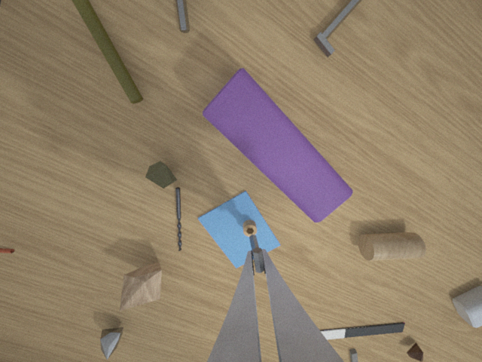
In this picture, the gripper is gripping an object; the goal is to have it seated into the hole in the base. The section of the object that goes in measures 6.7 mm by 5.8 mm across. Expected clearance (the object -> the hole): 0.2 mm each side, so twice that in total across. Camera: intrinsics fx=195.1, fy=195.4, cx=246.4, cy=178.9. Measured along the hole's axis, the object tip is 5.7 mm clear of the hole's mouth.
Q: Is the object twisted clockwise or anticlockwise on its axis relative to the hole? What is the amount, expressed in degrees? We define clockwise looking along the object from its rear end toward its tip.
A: Unclear from this view: probably between 54 degrees clockwise and 19 degrees clockwise. I'd look again from closer, or from another side.

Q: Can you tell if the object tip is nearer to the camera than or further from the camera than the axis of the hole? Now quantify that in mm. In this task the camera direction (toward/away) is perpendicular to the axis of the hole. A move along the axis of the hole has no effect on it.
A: 2.9 mm further

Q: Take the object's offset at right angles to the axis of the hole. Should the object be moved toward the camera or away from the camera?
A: toward the camera

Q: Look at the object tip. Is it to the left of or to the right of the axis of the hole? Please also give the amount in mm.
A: 1.6 mm right

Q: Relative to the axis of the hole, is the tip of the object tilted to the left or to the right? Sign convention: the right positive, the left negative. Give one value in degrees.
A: -3

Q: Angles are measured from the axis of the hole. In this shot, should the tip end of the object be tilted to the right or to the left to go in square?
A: It should be tilted to the right.
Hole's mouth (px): (250, 231)
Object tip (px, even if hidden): (252, 237)
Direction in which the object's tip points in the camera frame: [-0.10, -0.26, 0.96]
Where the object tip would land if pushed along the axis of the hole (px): (252, 233)
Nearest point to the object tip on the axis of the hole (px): (250, 234)
